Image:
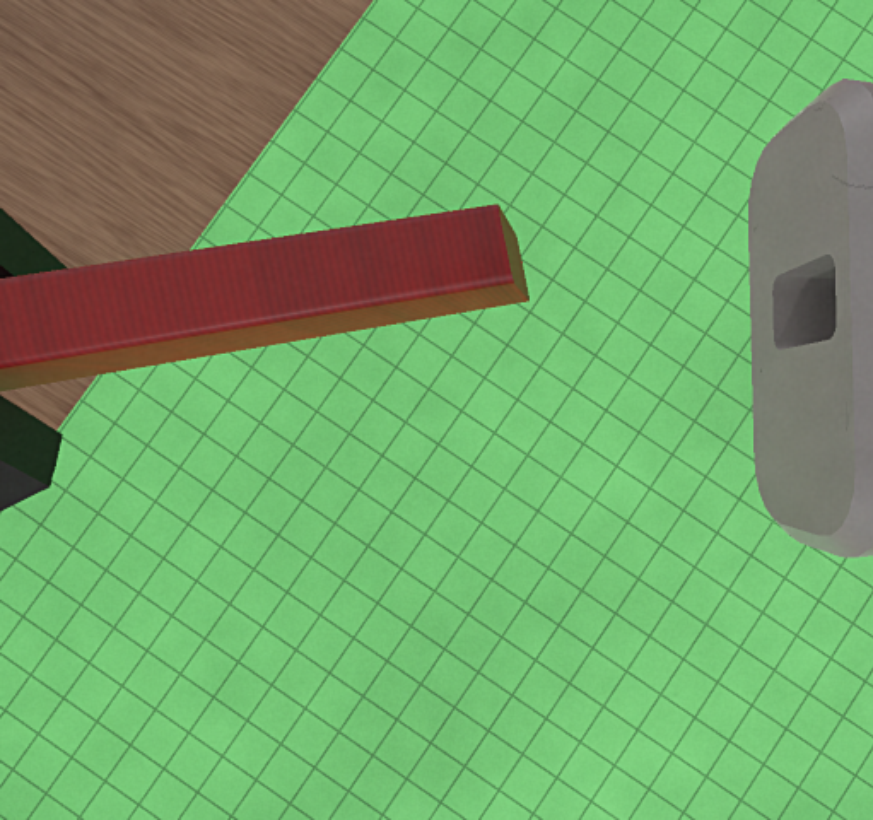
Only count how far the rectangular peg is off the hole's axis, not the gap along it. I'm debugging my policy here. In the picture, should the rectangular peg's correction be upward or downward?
Downward
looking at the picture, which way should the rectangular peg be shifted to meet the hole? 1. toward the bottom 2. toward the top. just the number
1
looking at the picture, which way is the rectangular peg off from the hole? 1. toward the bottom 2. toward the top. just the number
2
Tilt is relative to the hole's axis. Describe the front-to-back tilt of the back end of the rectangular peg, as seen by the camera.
Leaning away from the camera
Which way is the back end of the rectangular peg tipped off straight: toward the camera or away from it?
The back end is tipped away from the camera.
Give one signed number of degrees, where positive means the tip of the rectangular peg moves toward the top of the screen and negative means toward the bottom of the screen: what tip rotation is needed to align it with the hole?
-12
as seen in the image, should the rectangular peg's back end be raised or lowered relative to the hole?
it should be raised.
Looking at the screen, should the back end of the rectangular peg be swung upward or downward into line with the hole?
upward
